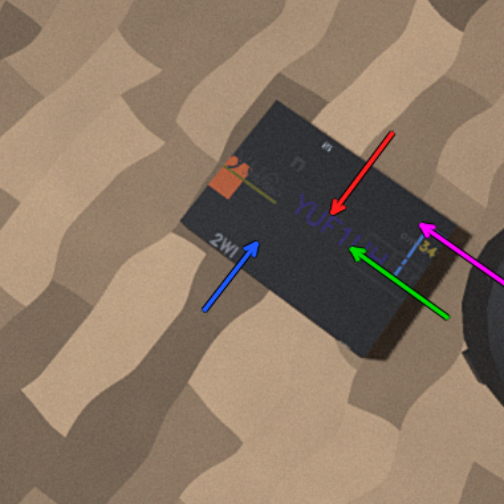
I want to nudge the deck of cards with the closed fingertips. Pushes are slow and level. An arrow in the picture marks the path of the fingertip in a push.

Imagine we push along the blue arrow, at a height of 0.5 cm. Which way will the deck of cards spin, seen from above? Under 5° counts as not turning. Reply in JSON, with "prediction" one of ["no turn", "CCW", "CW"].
{"prediction": "CW"}
